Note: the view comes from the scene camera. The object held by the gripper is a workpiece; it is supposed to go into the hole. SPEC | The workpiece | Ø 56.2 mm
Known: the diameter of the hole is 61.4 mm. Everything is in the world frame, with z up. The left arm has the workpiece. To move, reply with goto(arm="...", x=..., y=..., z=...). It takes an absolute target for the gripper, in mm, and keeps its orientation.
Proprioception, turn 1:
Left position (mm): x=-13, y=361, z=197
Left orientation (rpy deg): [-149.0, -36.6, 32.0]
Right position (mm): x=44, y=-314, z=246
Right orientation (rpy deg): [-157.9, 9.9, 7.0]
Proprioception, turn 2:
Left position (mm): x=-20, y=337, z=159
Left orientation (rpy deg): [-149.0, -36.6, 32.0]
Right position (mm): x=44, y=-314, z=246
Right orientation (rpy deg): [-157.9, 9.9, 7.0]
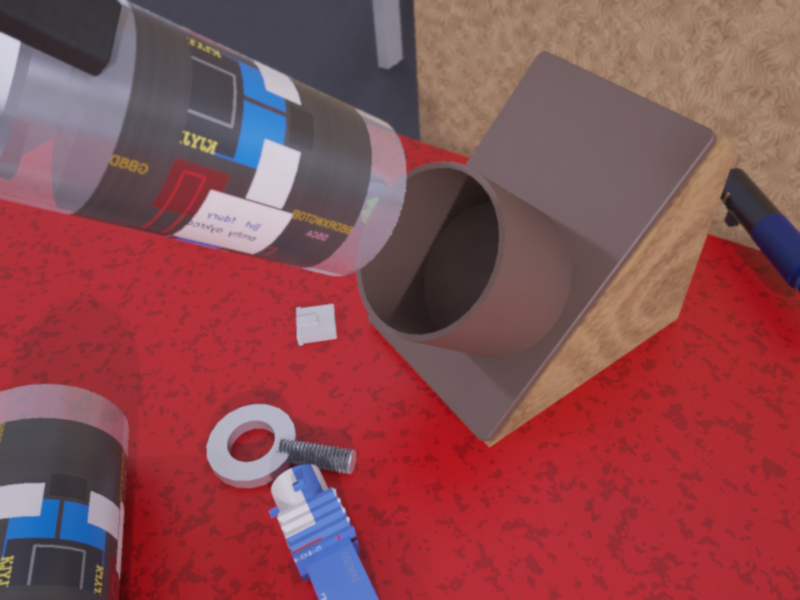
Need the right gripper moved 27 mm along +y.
goto(arm="right", x=44, y=-287, z=246)
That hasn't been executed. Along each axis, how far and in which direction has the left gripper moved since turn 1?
x=-7, y=-24, z=-38
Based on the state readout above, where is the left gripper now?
x=-20, y=337, z=159
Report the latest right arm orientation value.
[-157.9, 9.9, 7.0]
